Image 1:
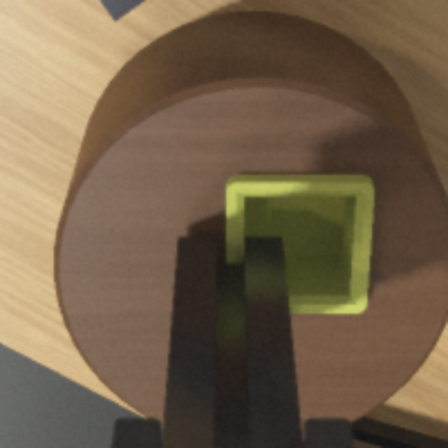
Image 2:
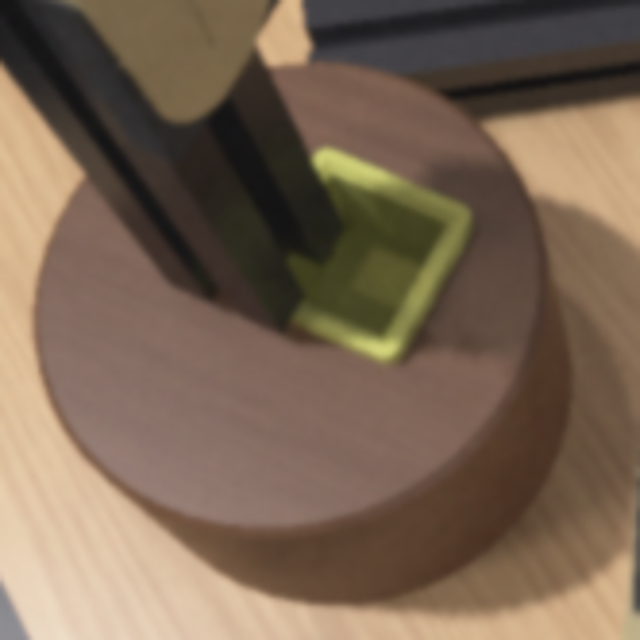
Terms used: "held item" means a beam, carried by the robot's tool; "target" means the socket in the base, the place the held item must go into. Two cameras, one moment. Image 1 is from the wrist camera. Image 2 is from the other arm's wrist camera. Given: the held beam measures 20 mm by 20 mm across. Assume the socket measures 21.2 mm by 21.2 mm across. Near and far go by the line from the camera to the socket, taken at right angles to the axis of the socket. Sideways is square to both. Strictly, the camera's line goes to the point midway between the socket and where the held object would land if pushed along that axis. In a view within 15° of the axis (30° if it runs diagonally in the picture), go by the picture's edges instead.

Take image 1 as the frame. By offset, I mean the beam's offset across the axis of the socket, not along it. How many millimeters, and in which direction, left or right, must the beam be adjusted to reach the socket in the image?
13.7 mm, right
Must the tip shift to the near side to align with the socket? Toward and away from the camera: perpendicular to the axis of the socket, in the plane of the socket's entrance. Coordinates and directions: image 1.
Yes
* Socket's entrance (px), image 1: [298, 249]
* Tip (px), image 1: [230, 283]
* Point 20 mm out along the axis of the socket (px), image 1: [304, 297]
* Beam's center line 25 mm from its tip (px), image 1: [230, 346]
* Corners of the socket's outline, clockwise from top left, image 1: [244, 198], [356, 198], [350, 298], [243, 298]
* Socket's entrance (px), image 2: [355, 250]
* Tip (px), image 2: [258, 256]
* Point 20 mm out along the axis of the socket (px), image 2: [328, 195]
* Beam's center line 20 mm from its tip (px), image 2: [224, 201]
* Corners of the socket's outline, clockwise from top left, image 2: [329, 169], [447, 219], [382, 334], [261, 281]
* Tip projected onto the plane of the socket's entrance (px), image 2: [258, 256]
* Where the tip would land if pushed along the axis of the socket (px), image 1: [230, 283]
